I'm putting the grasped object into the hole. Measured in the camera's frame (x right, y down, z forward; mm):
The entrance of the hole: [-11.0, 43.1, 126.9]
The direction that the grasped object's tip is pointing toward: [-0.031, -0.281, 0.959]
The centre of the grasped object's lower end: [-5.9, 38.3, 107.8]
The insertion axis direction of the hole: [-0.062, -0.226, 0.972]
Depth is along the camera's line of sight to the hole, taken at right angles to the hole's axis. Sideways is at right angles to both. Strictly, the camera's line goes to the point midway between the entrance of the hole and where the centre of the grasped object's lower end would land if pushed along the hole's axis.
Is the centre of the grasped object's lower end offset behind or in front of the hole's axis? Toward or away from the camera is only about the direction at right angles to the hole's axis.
In front
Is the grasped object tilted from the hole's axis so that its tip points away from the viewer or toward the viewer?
Toward
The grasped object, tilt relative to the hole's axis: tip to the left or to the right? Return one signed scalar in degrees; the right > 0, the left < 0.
+2
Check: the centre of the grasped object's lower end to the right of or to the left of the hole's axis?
Right
